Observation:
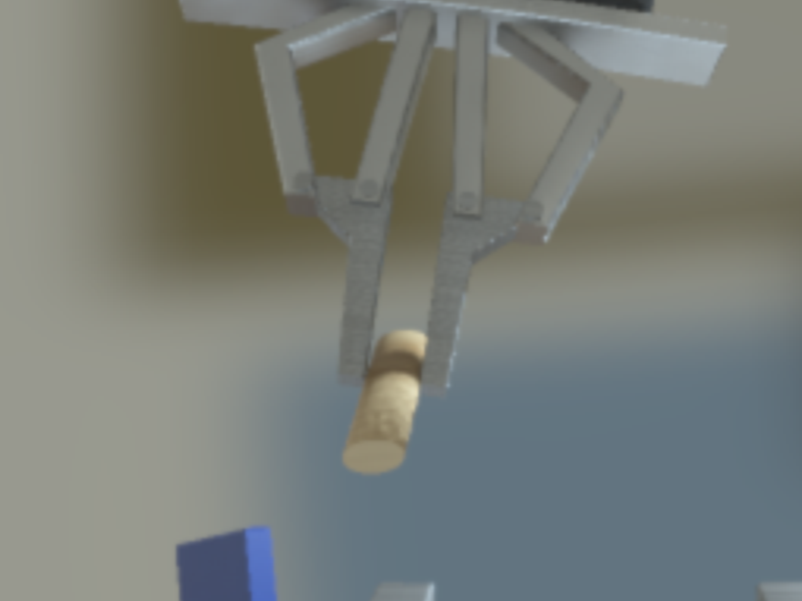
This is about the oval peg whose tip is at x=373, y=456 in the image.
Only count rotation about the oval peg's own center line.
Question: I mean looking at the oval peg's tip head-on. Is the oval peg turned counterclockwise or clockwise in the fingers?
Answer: counterclockwise
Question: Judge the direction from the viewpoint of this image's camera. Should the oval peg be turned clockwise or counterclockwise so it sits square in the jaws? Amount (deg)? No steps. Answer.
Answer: clockwise, 15 degrees
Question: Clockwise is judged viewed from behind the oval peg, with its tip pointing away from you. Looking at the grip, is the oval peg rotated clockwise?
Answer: yes
